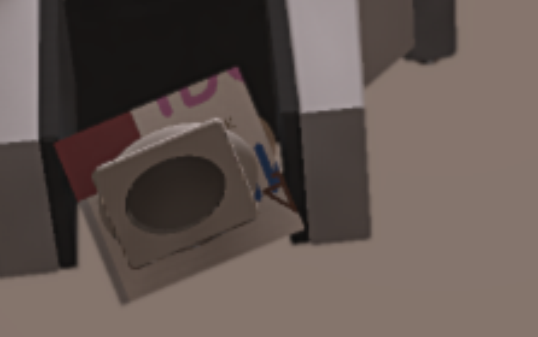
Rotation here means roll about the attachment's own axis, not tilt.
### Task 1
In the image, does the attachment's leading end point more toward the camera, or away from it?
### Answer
Toward

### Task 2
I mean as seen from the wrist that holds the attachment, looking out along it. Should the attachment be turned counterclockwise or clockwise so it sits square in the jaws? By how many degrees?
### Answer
Counterclockwise, 17°

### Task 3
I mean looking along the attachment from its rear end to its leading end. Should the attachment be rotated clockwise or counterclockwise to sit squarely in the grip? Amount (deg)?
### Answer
Counterclockwise, 17°
